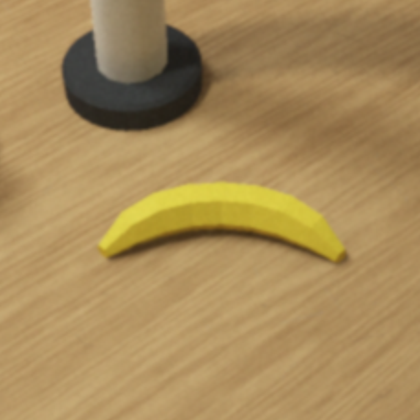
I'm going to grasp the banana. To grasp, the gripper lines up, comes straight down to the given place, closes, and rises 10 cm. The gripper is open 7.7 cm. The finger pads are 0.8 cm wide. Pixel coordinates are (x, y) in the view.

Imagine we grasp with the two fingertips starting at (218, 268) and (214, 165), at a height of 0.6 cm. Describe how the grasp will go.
It's held firmly, and lifts cleanly.
